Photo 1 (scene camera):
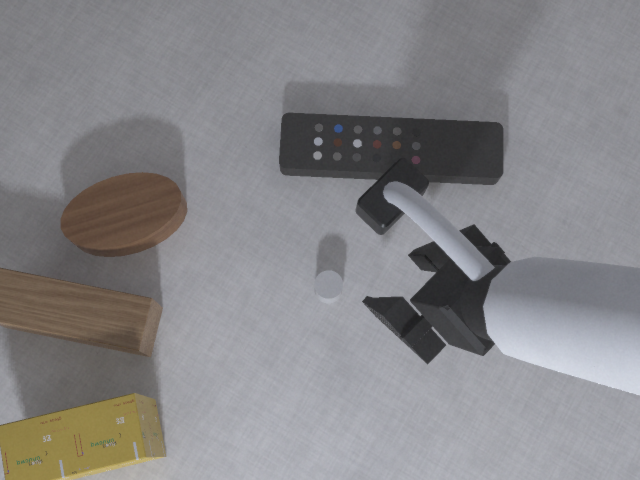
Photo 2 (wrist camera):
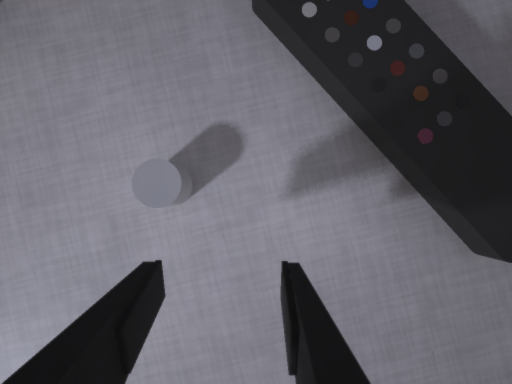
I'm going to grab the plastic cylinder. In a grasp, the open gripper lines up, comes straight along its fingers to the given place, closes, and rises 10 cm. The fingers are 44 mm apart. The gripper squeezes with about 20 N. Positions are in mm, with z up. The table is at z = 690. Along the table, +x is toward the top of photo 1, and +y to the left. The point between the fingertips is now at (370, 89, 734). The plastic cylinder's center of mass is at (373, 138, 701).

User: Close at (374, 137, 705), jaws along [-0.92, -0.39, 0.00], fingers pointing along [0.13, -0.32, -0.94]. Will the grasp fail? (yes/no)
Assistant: no
